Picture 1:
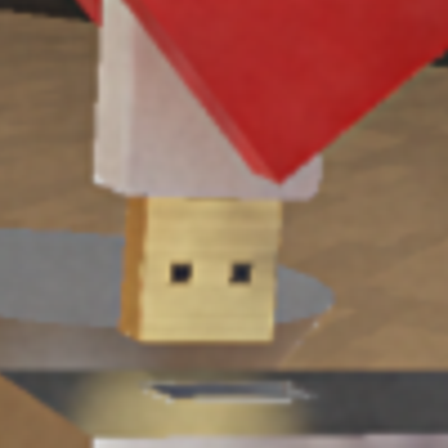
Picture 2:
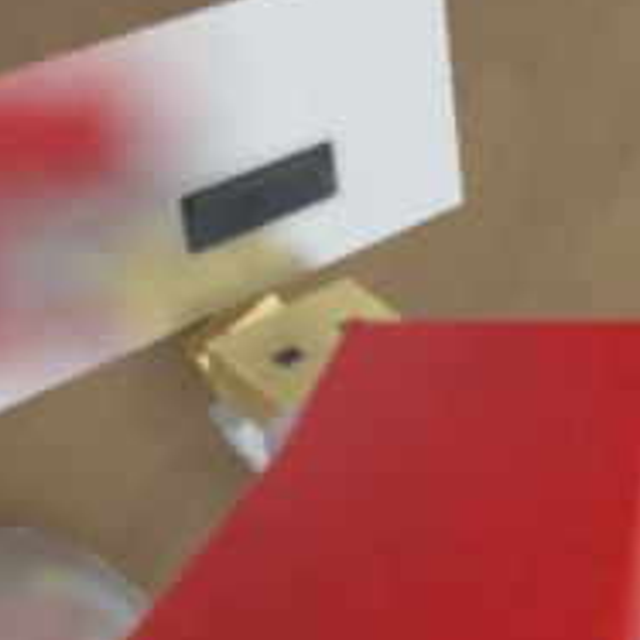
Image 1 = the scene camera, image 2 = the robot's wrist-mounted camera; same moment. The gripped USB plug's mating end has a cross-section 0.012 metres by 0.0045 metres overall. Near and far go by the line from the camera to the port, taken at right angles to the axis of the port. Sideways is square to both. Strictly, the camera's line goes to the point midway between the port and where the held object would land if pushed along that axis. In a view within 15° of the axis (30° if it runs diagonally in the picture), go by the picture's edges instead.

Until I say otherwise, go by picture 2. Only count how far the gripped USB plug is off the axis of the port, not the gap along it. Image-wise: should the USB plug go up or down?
Up
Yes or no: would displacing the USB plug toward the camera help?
Yes
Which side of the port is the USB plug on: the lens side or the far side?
the far side
